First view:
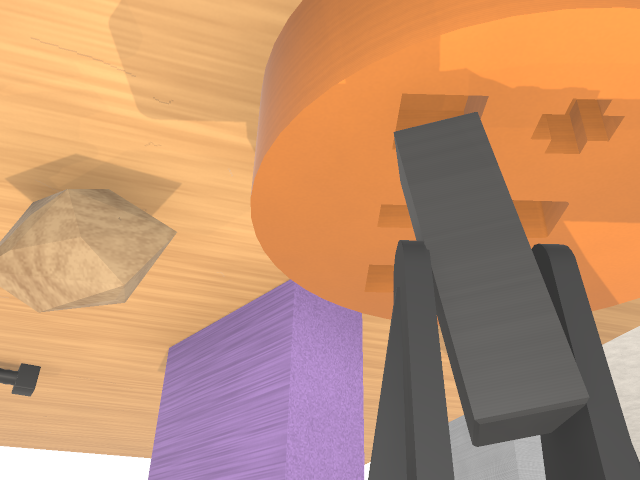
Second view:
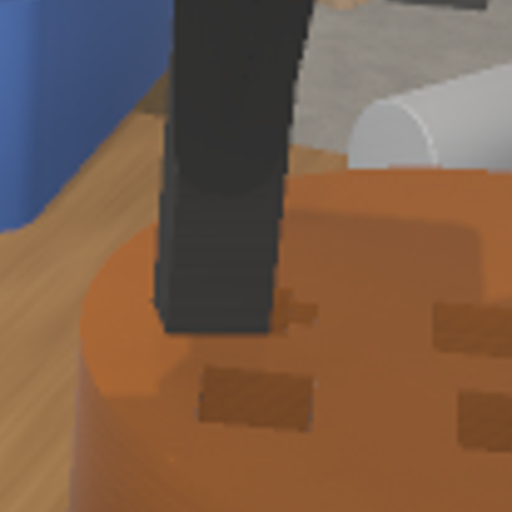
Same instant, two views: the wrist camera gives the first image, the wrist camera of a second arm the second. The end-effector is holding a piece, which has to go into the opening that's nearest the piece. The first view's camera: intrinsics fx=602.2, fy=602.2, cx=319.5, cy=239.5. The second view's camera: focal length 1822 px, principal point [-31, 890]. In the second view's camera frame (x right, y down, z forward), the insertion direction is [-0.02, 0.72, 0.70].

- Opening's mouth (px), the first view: [437, 124]
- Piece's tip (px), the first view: [435, 146]
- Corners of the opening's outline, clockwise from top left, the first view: [402, 93], [488, 95], [469, 151], [392, 149]
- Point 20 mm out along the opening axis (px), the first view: [445, 203]
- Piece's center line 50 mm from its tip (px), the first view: [523, 414]
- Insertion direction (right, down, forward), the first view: [0.02, -0.86, 0.52]
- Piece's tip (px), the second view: [209, 321]
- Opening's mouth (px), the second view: [256, 398]
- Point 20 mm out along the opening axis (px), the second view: [274, 270]
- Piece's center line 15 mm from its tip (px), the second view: [219, 213]
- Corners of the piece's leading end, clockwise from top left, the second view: [156, 306], [248, 306], [264, 336], [168, 336]
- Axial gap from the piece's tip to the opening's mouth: 12.9 mm
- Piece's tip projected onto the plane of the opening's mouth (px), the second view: [200, 402]
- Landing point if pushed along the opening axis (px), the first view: [430, 95]

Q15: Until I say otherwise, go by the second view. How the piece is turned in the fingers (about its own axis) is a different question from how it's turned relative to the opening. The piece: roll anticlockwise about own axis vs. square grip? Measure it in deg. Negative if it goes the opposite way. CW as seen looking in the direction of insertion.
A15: 12

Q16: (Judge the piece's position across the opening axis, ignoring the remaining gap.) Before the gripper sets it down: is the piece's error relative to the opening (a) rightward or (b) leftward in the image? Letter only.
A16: b

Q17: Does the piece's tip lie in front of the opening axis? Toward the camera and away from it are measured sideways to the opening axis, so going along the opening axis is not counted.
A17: Yes

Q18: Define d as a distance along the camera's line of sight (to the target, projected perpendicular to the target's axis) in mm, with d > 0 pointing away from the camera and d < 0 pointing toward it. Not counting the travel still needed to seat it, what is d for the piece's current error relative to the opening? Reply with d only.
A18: -2.8

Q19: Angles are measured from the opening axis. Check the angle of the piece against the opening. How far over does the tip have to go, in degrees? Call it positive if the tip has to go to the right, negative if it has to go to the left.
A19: -2°

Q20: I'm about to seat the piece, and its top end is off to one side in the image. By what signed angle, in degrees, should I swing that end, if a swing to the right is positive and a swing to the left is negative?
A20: 2°

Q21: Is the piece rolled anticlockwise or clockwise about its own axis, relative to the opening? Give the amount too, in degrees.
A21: Anticlockwise, 12°

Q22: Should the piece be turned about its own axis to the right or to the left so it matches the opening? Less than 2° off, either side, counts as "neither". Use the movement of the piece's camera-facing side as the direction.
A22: Left

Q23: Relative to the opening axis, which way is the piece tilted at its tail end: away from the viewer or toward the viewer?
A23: Away

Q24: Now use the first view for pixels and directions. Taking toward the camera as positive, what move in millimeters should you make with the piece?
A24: -8.7 mm
